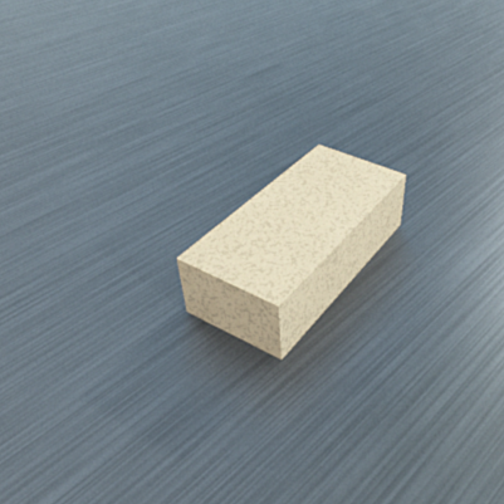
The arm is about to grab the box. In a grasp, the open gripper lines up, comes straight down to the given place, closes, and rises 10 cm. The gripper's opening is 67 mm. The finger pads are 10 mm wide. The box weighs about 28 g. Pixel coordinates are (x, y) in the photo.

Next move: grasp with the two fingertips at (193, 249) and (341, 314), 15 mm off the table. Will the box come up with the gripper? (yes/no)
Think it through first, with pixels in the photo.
Way in: clear.
The fingers overlap it by 12 mm from their tips.
Width at the pads: 43 mm
Once gripped, the pads press on it head-on.
Weight: about 28 g
Center of mass: (302, 239), 30 mm horizontally from the middle of where it's gripped
The pads can hold that.
Answer: yes
